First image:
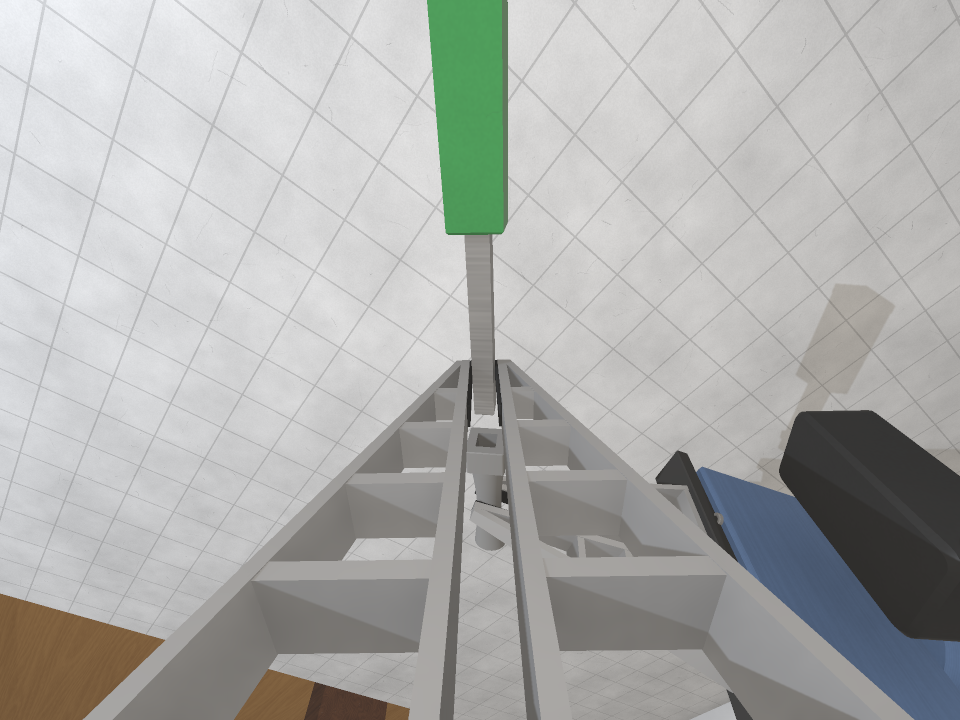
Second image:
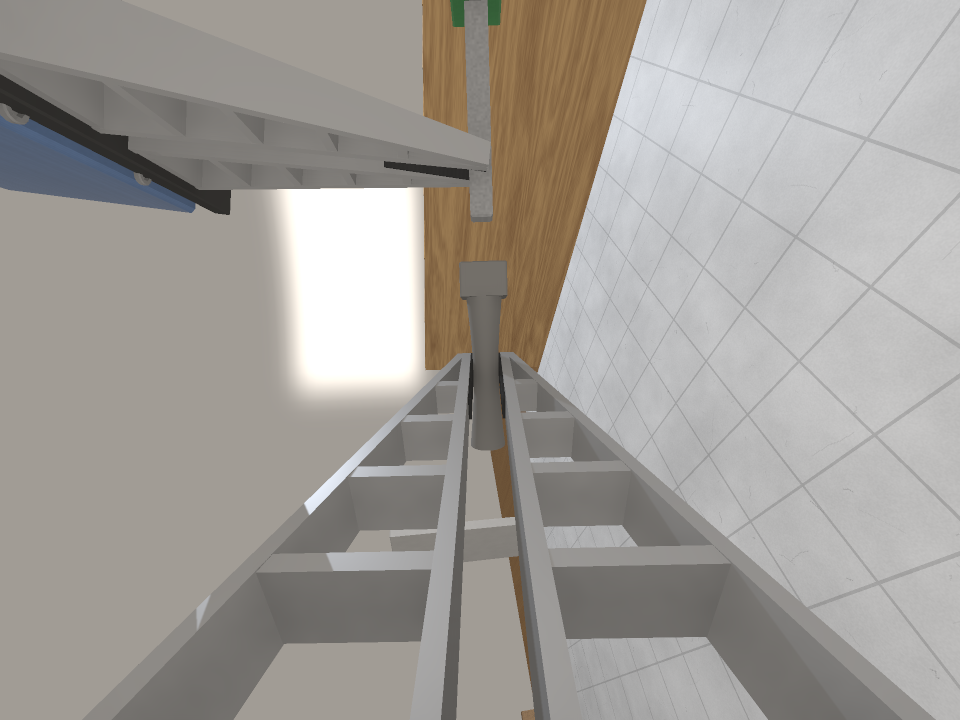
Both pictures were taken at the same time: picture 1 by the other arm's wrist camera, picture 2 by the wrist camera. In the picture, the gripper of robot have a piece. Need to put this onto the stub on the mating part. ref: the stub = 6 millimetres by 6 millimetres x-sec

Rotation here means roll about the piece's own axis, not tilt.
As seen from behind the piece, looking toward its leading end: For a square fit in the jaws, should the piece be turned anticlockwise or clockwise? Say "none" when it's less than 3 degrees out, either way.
none

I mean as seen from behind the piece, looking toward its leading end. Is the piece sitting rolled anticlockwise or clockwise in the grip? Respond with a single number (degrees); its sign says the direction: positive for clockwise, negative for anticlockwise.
0
